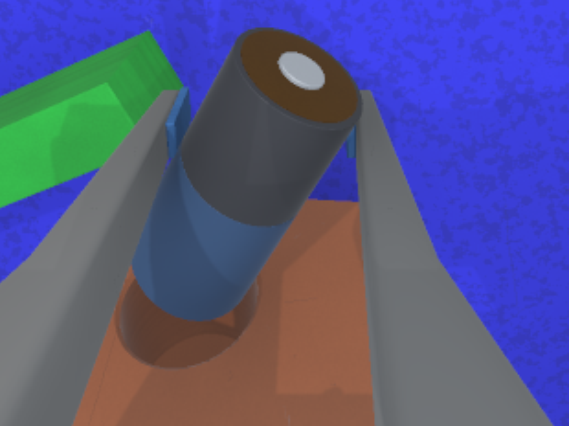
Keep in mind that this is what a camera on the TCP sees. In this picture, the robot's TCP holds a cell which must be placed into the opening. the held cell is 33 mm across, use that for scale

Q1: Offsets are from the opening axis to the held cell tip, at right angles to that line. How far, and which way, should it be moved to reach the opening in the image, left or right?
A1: 1.3 mm left
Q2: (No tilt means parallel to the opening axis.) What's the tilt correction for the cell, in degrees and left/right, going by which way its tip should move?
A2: 26° right
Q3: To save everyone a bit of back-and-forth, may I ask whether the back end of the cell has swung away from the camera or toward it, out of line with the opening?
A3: Toward
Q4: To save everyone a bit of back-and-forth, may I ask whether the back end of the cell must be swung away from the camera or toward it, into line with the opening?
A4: Away
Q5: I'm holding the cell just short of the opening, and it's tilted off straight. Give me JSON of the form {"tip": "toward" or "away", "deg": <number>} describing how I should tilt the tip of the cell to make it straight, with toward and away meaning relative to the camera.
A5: {"tip": "toward", "deg": 11}
